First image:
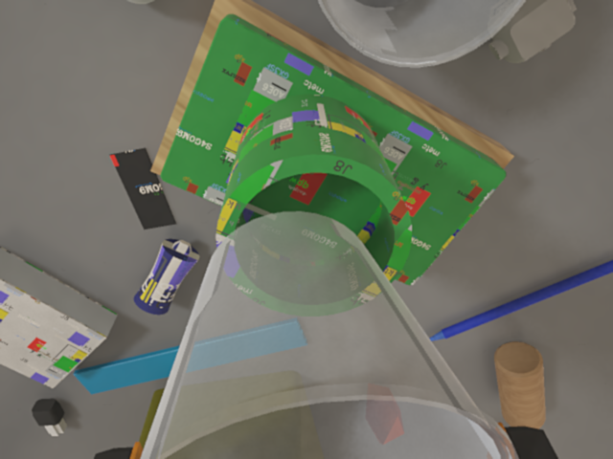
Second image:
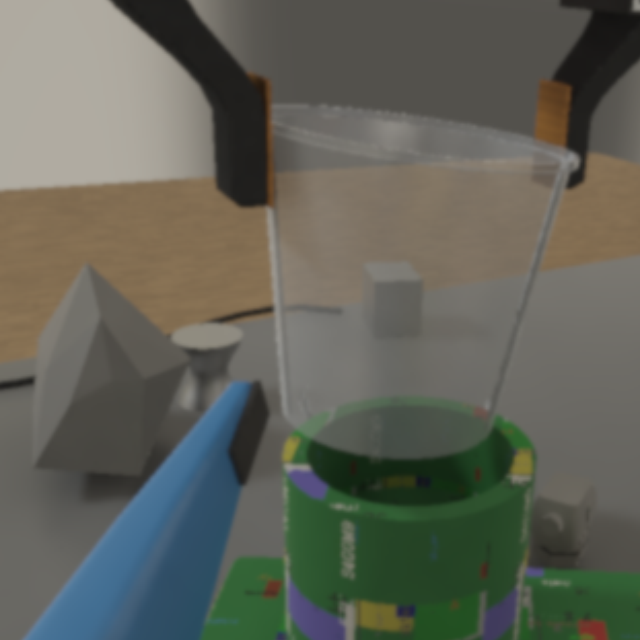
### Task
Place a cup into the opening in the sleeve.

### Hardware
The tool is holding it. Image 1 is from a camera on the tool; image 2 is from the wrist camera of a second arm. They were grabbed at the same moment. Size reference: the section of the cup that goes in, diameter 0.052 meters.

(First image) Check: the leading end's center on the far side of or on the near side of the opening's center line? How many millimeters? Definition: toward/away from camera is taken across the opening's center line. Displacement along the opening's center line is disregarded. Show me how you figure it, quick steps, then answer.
The first image: leading end at [290, 282], opening at [314, 245]
The second image: leading end at [389, 410], opening at [412, 450]
Let g be the gap along the axis, d the offset away from the first image's camera, and s the offset to the right in the first image
s ≈ -8.4 mm
In the first image it looks 11.2 mm out along the axis: 0.57 g + 0.82 d + 0.04 s = 11.2
In the second image it looks 9.7 mm out along the axis: 0.87 g - 0.44 d + 0.21 s = 9.7
Solving: g = 15.0 mm, d = 3.6 mm
Final answer: far side, 3.6 mm
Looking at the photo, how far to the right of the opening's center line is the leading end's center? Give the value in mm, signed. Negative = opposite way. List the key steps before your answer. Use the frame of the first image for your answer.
Leading end at [290, 282], opening at [314, 245]
Gap along the axis ≈ 15.0 mm
Pushed straight in, it lands at [290, 254]
Its miss has a component of 24.7 px left
Scale that way ≈ 2.92 px/mm
Offset = 24.7 / 2.92 = 8.5 mm
Final answer: -8.5
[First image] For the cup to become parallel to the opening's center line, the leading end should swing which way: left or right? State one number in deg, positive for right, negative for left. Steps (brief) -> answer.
Leading end at [290, 282]
50 mm back along its center line: [310, 428]
If it were straight, that would be at [290, 431]
The difference has a component of 20.4 px right
At about 4.6 px/mm, that's 20.4 / 4.6 = 4.4 mm
Its rear end leans asin(4.4 / 50) = 5° that way, so its leading end points left
Final answer: 5
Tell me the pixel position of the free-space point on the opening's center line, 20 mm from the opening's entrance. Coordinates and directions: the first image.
[317, 283]
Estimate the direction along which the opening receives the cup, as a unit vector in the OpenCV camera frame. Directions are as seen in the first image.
[-0.02, -0.54, 0.84]
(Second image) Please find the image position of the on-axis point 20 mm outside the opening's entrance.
[414, 381]
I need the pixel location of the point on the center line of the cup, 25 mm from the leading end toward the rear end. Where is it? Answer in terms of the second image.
[400, 316]
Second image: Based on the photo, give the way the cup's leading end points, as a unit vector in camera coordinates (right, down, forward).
[-0.15, 0.94, 0.32]
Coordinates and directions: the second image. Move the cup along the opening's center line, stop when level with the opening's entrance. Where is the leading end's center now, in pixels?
[388, 462]
